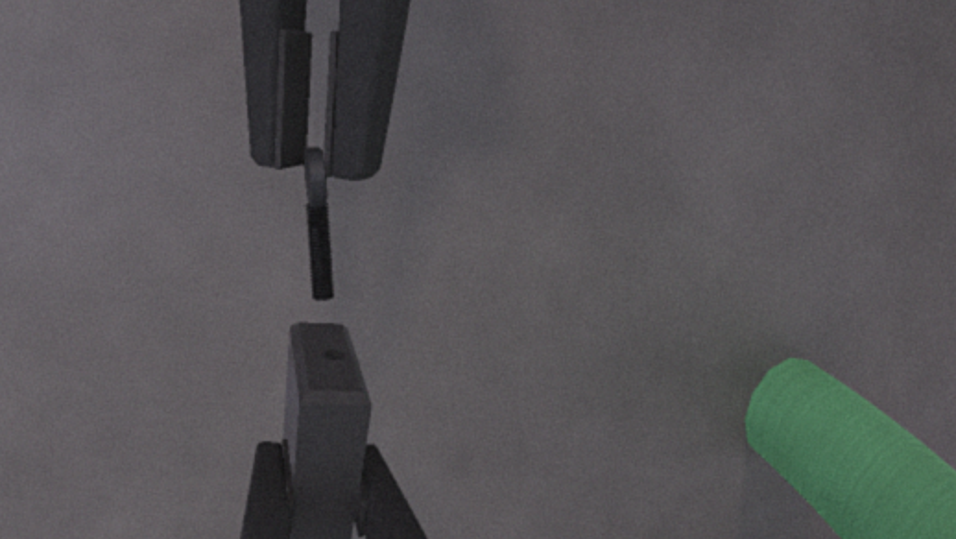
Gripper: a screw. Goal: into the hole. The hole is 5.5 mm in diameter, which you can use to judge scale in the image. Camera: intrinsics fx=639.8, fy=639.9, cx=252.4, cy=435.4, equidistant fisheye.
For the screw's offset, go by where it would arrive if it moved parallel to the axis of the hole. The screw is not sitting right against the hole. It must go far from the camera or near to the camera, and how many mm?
Far from the camera, by 7.5 mm.

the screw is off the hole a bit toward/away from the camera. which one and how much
toward, 7.5 mm

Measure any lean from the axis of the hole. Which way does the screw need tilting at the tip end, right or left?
Left

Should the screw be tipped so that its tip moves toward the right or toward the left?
Its tip should move toward the left.

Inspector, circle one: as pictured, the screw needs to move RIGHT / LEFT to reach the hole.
Right

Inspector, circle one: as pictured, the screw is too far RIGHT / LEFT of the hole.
Left

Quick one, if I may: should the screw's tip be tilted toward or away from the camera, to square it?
Away

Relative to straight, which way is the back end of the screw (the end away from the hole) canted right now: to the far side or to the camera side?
Far side
